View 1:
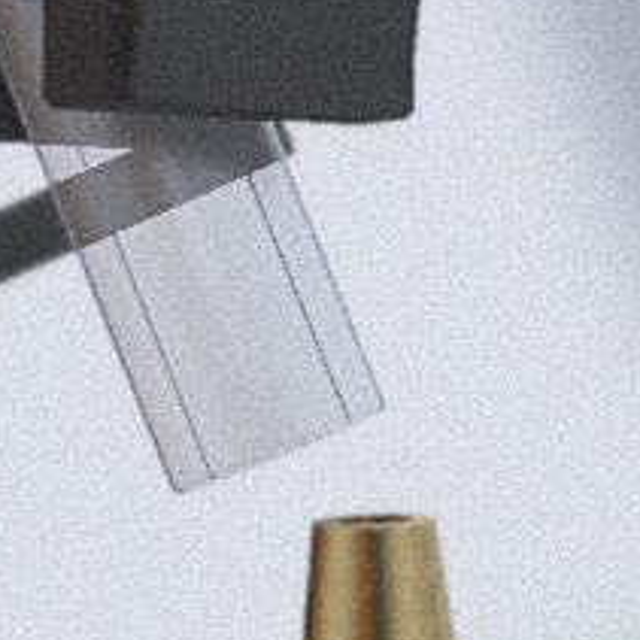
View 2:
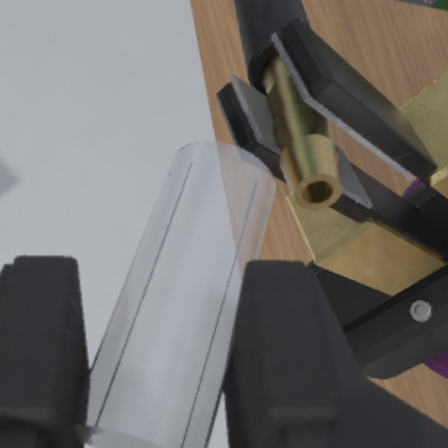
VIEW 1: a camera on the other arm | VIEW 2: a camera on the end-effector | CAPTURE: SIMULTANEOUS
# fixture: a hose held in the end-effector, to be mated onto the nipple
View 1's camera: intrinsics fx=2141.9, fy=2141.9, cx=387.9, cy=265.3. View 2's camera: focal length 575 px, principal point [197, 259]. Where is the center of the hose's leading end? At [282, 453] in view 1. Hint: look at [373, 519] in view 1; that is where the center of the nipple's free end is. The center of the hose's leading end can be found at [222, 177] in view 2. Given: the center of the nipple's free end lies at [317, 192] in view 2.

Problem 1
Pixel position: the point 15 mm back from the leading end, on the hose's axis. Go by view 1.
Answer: [178, 199]

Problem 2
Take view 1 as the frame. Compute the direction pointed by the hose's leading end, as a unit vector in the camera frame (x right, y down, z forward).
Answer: [0.38, 0.92, -0.09]

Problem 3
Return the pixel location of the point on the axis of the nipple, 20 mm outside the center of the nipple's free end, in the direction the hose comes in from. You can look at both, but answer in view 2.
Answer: [352, 322]

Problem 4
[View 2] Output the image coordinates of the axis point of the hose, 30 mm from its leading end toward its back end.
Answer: [141, 429]

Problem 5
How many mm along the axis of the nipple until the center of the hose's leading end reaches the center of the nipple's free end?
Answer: 2 mm

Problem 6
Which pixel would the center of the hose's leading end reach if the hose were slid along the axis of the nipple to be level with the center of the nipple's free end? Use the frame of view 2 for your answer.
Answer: [221, 165]

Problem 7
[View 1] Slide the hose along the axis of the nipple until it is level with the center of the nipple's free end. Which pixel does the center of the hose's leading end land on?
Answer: [284, 495]

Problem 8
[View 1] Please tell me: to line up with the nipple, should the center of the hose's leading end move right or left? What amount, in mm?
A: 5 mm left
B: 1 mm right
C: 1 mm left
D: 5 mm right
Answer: D

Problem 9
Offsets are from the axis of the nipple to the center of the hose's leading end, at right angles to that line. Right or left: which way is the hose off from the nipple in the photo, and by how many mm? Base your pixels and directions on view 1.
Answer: Left, 5 mm

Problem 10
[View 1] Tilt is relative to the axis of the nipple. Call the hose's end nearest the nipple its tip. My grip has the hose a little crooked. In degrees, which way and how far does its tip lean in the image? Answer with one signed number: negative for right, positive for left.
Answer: -20.1°

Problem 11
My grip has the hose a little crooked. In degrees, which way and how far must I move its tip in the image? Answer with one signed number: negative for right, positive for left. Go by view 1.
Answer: 20.1°

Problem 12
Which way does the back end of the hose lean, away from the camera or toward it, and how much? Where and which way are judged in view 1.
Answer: Away from the camera, 6.5 degrees.

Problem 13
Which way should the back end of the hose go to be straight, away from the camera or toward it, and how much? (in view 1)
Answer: Toward the camera, 6.5 degrees.

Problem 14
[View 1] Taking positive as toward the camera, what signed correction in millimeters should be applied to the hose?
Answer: +12 mm

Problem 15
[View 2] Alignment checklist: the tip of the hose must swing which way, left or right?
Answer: left

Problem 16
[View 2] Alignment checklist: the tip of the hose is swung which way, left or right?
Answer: right
